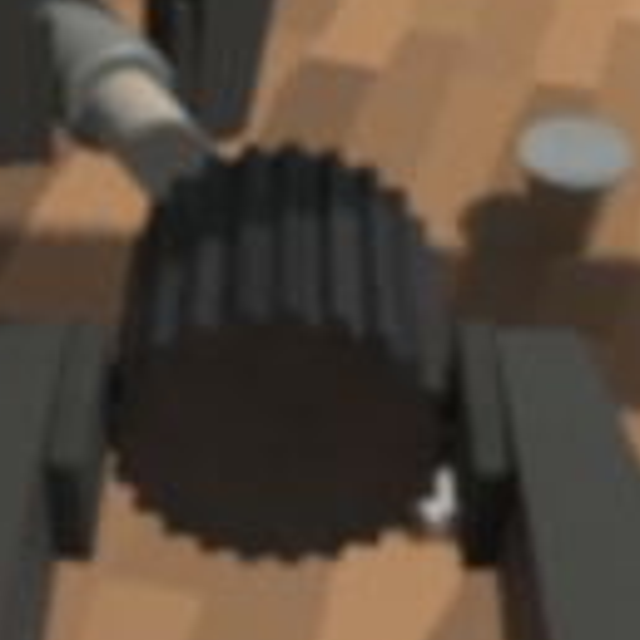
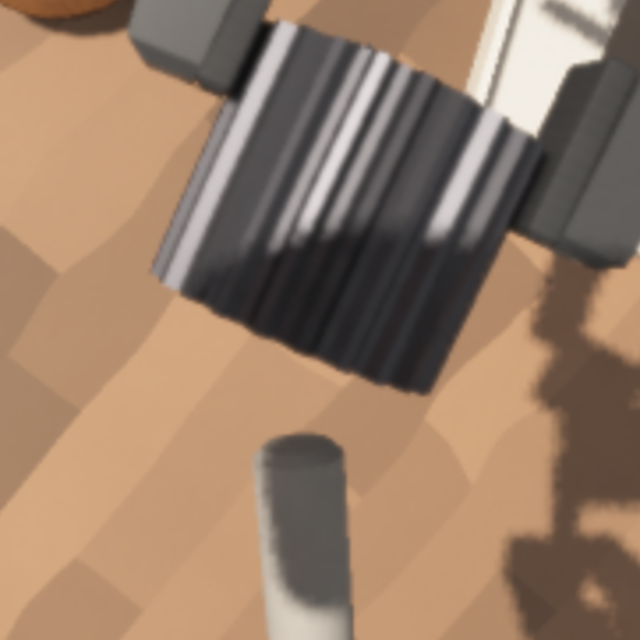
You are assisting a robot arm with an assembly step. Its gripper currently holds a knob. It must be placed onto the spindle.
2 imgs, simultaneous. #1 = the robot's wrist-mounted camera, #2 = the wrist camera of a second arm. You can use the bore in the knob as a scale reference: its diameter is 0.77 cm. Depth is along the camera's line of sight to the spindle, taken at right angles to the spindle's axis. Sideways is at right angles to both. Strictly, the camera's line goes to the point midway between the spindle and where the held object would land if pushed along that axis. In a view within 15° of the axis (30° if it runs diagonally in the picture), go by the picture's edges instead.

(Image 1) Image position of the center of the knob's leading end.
(283, 269)

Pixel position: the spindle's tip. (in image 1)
(228, 225)

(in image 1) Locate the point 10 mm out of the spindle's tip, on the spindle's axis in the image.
(285, 289)

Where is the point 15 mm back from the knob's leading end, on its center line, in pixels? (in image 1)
(280, 397)

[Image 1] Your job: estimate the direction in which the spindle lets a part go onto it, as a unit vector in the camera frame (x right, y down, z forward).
[-0.46, -0.45, 0.76]

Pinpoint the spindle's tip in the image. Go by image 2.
(297, 443)

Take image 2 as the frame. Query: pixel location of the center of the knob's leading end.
(291, 327)

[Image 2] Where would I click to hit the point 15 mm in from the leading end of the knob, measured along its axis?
(375, 147)

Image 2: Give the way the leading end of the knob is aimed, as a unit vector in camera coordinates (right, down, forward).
[-0.41, 0.86, 0.29]

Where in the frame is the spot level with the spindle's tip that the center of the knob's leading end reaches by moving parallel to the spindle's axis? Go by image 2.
(300, 449)

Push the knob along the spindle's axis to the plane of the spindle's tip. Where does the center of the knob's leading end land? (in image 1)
(227, 209)

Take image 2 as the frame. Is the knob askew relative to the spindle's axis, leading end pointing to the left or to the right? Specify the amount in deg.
Left, 28 degrees

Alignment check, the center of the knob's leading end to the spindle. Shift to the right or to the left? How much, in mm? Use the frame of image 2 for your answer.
Left, 0.2 mm

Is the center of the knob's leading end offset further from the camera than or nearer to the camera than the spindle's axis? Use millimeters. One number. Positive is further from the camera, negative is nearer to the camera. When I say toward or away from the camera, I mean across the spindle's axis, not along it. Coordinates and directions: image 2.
-1.6

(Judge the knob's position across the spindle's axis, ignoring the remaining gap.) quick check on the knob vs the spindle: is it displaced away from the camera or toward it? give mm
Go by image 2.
toward the camera, 1.6 mm

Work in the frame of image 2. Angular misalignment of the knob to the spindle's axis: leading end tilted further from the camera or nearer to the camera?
Nearer

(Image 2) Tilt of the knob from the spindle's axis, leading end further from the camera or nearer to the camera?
Nearer
